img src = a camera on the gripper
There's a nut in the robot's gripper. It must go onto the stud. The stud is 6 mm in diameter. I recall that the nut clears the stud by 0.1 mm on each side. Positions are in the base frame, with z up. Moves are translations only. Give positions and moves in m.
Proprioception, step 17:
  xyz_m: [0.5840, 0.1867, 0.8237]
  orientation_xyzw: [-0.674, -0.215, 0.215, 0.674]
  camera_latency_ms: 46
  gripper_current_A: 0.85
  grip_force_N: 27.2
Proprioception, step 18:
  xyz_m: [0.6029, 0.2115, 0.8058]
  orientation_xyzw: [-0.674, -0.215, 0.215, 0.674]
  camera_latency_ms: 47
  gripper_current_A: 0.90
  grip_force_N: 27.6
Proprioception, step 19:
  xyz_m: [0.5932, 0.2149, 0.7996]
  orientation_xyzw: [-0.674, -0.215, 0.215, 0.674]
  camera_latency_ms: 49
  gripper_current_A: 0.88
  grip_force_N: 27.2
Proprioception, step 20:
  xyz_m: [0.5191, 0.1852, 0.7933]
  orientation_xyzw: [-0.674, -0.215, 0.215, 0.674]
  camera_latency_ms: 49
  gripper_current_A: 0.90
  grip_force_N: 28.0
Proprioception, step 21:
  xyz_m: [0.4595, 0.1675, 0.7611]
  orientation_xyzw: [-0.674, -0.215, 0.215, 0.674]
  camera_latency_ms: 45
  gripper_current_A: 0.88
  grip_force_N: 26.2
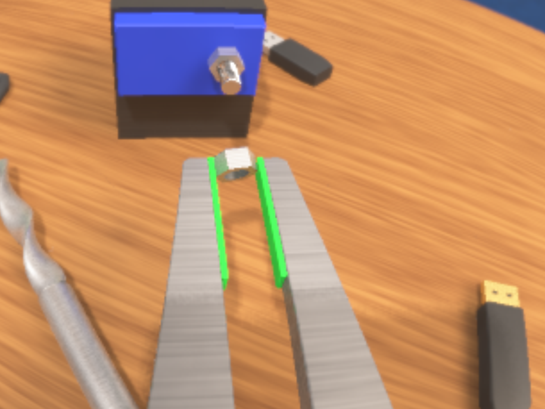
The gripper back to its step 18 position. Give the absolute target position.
[0.6029, 0.2115, 0.8058]
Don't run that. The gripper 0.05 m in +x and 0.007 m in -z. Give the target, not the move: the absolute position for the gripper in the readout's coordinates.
[0.5095, 0.1675, 0.7541]
